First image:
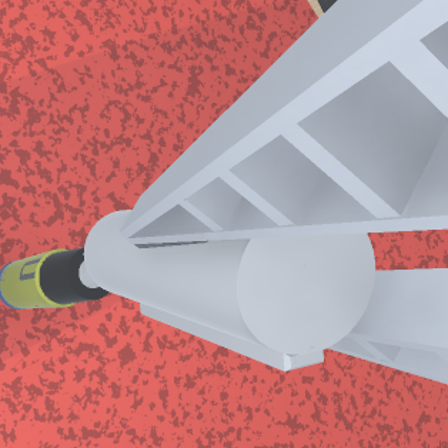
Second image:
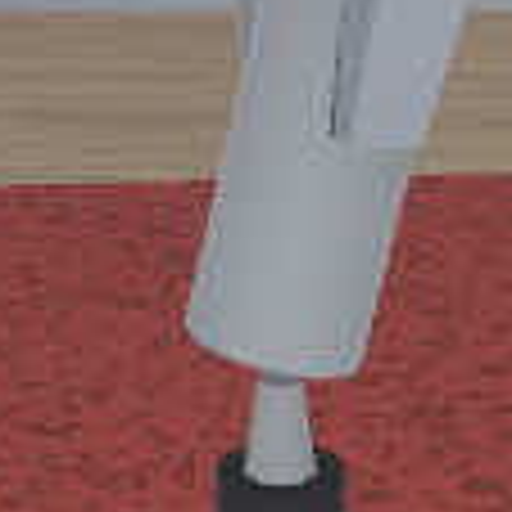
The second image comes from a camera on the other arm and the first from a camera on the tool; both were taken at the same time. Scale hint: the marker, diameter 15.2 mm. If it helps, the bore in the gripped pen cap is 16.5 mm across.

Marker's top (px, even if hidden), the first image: (116, 269)
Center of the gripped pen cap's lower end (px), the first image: (123, 252)
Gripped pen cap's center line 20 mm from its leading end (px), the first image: (174, 260)
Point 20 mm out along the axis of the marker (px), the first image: (177, 259)
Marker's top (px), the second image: (279, 378)
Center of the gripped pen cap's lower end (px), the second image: (272, 344)
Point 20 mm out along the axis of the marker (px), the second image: (277, 197)
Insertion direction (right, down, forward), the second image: [0.02, 0.97, 0.24]
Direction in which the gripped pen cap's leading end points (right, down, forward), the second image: [-0.22, 0.96, 0.17]
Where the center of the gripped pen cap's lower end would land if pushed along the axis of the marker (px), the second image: (273, 392)
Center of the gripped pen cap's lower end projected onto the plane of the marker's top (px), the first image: (109, 255)
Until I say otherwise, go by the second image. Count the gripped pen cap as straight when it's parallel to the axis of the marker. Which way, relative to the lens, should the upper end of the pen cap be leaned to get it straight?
Toward the lens
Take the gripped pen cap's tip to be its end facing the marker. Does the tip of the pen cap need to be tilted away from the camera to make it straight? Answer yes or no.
yes
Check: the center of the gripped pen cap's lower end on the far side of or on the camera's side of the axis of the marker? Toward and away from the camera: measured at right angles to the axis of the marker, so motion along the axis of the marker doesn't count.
Camera's side
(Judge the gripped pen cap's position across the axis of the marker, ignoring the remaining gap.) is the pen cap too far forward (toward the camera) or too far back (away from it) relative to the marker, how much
too far forward, 3.6 mm
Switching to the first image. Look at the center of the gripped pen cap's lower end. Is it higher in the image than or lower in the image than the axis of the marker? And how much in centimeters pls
0.35 cm higher
